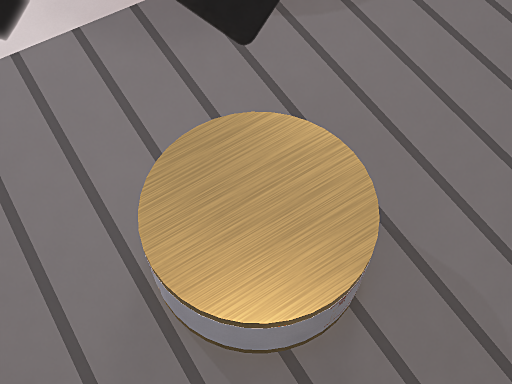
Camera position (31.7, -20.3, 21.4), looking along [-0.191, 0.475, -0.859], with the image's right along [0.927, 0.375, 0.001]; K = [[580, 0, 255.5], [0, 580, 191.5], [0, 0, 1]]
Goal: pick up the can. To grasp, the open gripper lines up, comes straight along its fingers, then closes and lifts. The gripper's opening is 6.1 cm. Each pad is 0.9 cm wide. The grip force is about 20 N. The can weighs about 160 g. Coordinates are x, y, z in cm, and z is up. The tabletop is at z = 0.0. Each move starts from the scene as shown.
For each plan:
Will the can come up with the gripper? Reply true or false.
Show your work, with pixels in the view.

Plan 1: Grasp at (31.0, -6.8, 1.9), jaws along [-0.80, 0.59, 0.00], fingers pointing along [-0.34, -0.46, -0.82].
Open fingertips: (322, 116) and (415, 226)
Their height above the table: 1.9 cm
Way in: clear.
Between the pads: nothing. They close 0.6 cm to the side of it.
Answer: false

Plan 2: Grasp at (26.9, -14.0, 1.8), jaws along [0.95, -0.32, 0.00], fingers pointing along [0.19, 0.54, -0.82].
Open fingertips: (139, 239) and (263, 345)
Their height above the table: 1.8 cm
Way in: a finger hits the can at (270, 334).
Answer: false
